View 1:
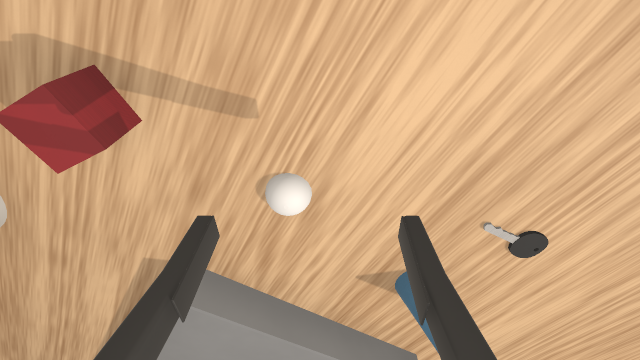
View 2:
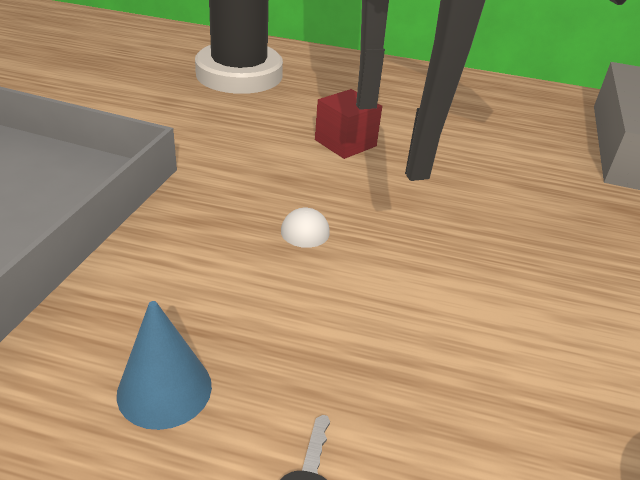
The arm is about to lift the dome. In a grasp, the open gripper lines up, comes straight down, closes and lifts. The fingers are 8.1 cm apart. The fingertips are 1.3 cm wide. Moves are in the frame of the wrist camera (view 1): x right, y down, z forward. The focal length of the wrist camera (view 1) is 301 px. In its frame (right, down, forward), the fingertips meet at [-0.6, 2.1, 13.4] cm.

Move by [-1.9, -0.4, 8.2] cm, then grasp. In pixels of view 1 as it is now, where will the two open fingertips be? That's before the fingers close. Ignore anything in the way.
[230, 202] and [342, 202]

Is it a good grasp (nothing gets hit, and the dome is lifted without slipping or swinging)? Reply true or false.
false
